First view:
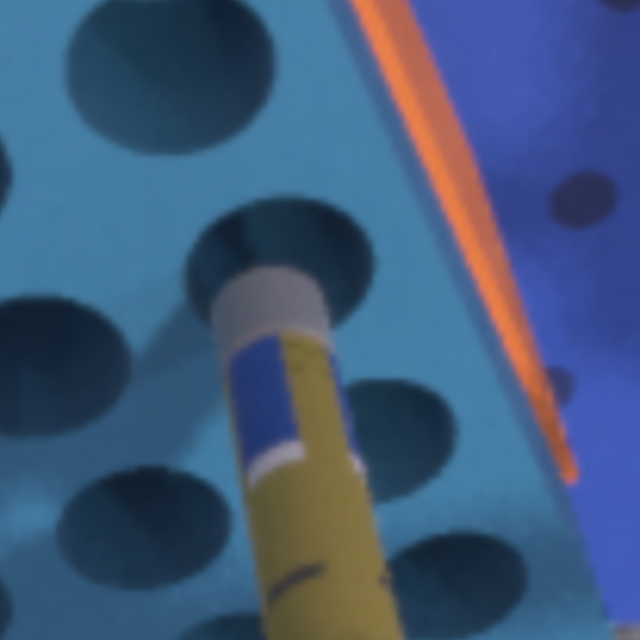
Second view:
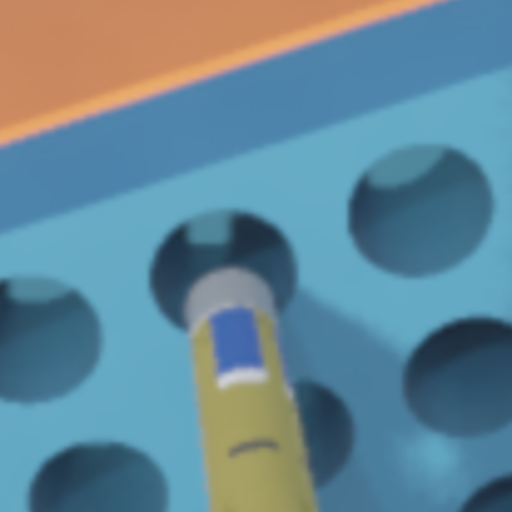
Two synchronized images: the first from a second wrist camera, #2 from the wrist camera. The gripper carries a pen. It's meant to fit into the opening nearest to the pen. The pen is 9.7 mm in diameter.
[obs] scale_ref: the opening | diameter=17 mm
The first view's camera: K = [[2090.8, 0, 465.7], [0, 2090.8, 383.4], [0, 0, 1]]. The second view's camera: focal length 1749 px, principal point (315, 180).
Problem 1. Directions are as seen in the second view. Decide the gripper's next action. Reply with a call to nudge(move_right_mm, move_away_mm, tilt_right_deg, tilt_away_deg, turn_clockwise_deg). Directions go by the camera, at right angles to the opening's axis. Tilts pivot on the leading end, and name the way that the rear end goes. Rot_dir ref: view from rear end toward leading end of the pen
nudge(-0.1, -1.6, 0, 0, 0)
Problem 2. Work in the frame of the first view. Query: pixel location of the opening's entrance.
(280, 273)
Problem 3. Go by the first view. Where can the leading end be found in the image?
(266, 304)
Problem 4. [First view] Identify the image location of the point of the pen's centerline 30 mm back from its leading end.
(317, 554)
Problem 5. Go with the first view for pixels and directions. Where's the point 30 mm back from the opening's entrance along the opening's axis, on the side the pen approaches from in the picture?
(329, 515)
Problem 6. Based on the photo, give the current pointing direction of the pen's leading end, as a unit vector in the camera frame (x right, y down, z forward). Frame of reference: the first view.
[-0.20, -0.66, 0.72]
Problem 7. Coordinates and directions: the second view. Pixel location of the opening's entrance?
(224, 276)
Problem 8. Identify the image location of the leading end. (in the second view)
(229, 303)
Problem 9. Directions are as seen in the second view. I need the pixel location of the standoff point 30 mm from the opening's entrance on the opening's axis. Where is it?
(247, 420)
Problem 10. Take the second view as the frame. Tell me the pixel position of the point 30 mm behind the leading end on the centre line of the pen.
(253, 452)
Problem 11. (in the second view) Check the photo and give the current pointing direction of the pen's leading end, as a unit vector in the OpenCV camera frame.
[-0.12, -0.42, 0.90]
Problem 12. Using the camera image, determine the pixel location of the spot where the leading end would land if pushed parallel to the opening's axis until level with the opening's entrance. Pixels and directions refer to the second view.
(226, 288)
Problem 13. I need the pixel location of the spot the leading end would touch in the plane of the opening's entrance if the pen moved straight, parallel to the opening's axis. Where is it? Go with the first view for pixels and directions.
(262, 278)
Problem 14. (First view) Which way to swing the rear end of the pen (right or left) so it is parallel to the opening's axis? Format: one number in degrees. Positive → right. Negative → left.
0
